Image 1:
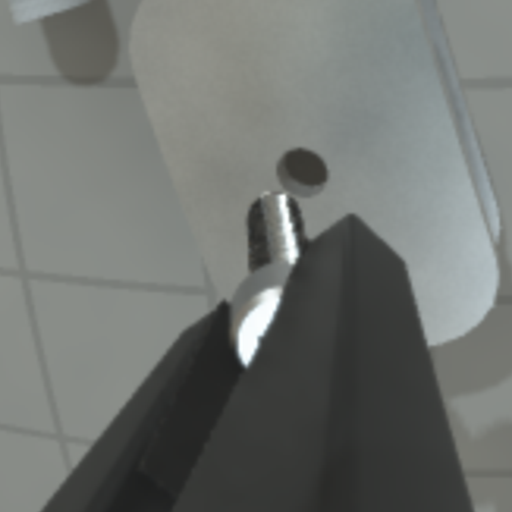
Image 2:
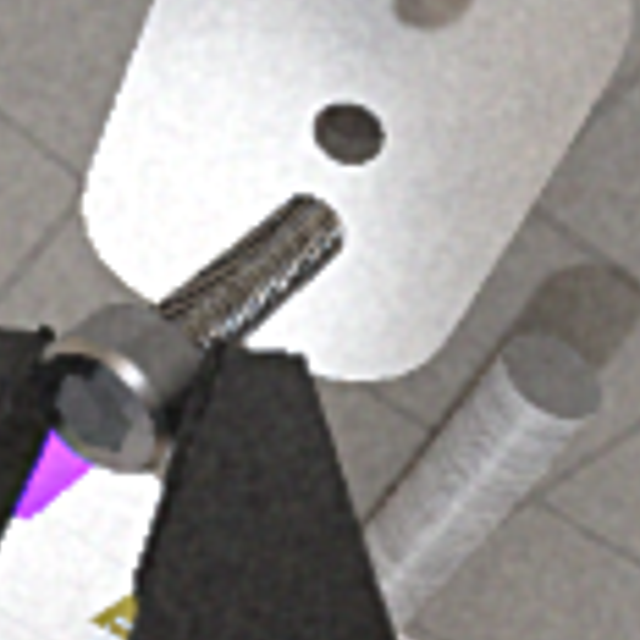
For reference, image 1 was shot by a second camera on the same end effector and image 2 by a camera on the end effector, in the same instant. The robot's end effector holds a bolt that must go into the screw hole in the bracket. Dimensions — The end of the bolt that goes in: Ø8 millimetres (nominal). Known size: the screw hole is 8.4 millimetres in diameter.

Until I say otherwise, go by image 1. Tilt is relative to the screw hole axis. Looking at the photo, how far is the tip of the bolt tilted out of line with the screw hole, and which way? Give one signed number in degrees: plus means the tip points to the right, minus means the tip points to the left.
-16.6°
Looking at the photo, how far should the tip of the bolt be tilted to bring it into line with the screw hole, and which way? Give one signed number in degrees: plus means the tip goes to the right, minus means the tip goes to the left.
16.6°
